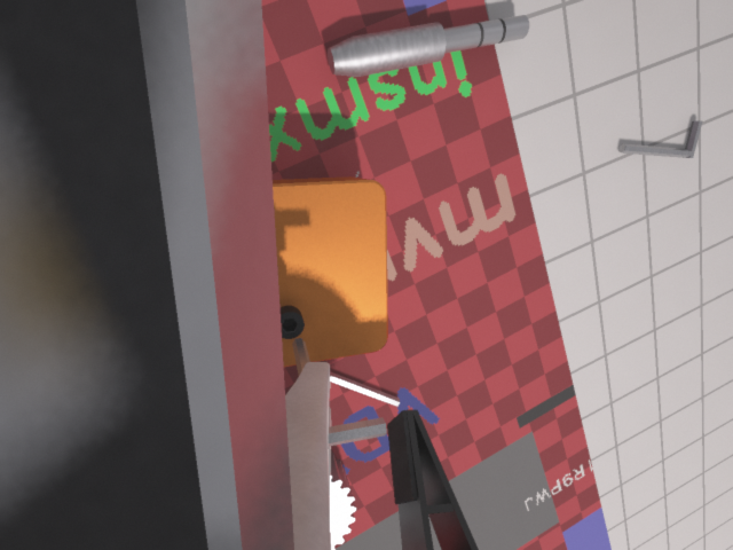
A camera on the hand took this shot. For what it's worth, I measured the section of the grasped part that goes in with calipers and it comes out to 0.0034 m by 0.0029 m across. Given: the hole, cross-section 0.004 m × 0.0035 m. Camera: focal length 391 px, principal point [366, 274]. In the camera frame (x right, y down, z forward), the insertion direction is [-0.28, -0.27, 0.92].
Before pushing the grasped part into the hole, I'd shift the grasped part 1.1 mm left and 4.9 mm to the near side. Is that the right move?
No. Swing the grasped part's tail end 4° to the near side, pivoting on its leading end. Turn it 2° counterclockwise, as seen from its tail end. Then make that move, and push it straight in.
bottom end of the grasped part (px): [298, 342]
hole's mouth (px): [289, 325]
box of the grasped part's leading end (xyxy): [292, 337, 304, 347]
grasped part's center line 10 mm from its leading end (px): [303, 363]
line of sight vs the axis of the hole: 24°
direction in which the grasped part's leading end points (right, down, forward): [-0.27, -0.35, 0.90]
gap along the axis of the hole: 1.2 mm
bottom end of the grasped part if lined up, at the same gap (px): [290, 327]
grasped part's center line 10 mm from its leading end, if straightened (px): [303, 360]
